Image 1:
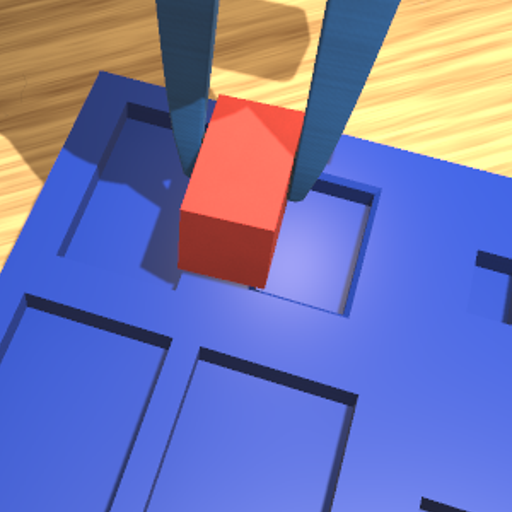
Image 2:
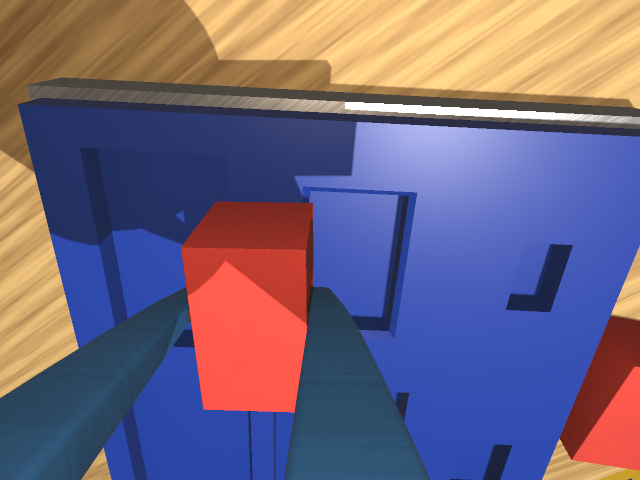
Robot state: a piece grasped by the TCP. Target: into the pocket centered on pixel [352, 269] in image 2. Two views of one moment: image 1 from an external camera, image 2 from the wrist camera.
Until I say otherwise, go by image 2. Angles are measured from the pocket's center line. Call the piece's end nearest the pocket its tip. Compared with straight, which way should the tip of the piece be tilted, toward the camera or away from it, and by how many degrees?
Toward the camera, 2°

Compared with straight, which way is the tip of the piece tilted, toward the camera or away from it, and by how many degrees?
Away from the camera, 2°

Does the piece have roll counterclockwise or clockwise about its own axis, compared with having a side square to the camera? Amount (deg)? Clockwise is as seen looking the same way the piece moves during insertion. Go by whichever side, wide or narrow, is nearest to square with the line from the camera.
Counterclockwise, 17 deg

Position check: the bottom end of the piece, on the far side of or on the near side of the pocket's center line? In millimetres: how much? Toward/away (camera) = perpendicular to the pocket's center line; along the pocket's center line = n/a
Far side, 4 mm

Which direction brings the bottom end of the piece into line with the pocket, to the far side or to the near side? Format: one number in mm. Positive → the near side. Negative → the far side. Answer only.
4

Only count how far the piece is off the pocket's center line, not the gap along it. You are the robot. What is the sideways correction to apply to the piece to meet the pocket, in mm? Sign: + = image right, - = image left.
+28 mm

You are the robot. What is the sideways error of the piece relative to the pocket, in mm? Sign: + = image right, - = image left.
-28 mm

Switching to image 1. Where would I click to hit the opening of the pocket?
(317, 236)

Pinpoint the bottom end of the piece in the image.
(238, 220)

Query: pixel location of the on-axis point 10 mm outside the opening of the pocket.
(321, 221)

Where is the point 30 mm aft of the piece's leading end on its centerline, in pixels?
(244, 167)

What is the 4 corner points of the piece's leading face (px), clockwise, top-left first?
(214, 156), (294, 174), (264, 289), (177, 268)

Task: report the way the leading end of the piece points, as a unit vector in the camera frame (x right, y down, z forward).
[0.00, 0.60, 0.80]

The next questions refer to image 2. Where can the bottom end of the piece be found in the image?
(268, 275)

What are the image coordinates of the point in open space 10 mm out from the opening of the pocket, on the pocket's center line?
(354, 285)

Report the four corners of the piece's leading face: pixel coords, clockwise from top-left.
(215, 201), (313, 202), (313, 340), (229, 338)

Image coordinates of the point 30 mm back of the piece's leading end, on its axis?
(252, 327)

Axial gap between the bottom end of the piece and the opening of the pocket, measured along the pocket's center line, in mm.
1 mm

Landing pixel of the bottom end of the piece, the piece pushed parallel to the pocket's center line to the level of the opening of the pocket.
(268, 273)

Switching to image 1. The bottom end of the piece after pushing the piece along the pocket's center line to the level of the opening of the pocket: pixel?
(237, 222)
